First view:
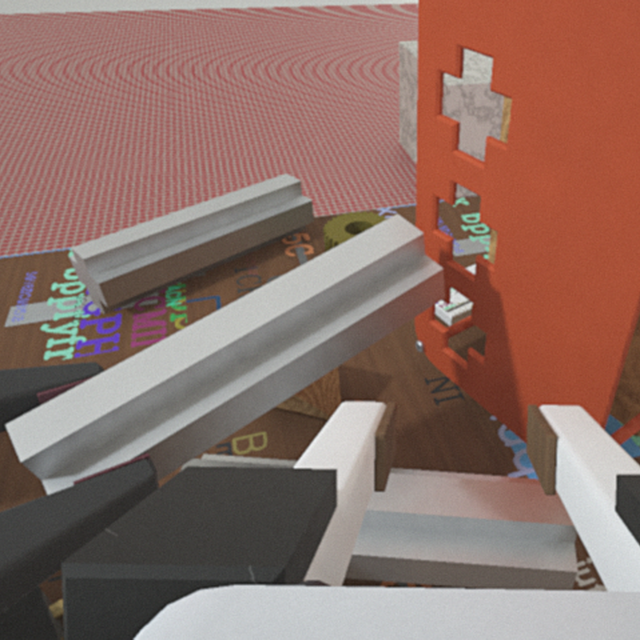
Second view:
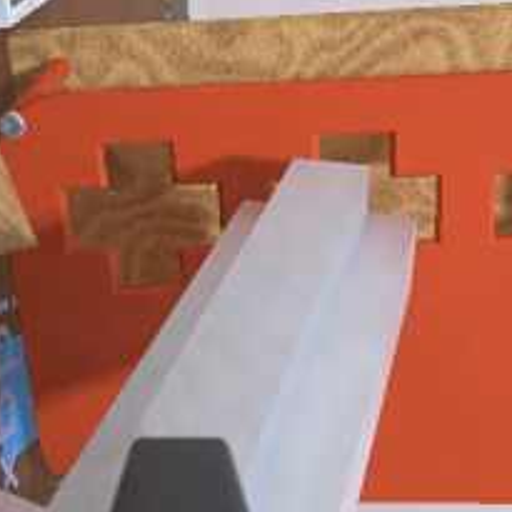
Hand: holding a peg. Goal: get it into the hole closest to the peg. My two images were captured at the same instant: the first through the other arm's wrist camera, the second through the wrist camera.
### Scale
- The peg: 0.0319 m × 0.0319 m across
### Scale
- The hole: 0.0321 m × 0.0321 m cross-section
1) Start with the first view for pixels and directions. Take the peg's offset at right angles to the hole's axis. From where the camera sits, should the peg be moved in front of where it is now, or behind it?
in front
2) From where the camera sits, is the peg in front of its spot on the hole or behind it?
behind
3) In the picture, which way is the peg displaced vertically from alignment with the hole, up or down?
Down
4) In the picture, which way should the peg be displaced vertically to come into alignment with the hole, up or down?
Up
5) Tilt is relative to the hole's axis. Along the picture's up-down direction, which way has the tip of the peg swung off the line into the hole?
Upward
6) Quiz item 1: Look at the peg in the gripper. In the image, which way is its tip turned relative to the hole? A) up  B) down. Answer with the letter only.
A
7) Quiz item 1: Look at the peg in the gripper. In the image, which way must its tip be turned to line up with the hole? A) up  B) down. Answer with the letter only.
B
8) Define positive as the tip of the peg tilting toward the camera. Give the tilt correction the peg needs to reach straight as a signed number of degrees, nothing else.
-5.9
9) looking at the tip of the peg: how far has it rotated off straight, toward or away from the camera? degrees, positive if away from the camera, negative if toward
-5.9°
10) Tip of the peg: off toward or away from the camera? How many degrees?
Toward, 5.9°
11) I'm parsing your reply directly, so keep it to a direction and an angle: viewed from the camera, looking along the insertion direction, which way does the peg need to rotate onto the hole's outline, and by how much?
counterclockwise 4.7°
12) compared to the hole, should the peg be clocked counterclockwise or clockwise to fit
counterclockwise
